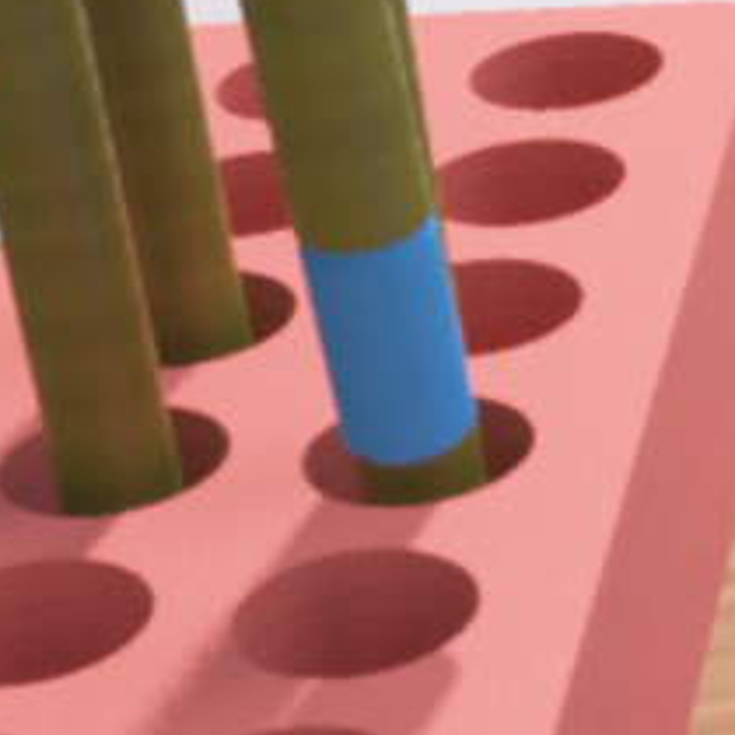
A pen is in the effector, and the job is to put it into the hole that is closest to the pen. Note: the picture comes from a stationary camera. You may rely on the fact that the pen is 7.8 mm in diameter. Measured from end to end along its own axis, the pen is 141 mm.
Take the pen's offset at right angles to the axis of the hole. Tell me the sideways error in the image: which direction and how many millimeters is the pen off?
Right, 5 mm
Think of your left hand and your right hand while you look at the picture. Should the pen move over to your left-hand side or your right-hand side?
It should move over to the left-hand side.
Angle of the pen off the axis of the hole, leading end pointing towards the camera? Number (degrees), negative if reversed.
-2.5
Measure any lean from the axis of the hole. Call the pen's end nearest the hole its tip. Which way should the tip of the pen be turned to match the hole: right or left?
Left
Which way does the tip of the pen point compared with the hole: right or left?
Right
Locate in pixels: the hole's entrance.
(354, 612)
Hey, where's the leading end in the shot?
(412, 438)
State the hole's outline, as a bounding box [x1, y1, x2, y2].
[228, 548, 480, 679]
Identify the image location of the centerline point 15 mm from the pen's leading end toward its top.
(359, 205)
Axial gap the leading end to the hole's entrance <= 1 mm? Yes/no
no
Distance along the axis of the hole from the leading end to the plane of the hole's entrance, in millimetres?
11 mm
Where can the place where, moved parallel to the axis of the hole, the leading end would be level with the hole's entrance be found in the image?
(440, 603)
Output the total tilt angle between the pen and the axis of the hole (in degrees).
3.5
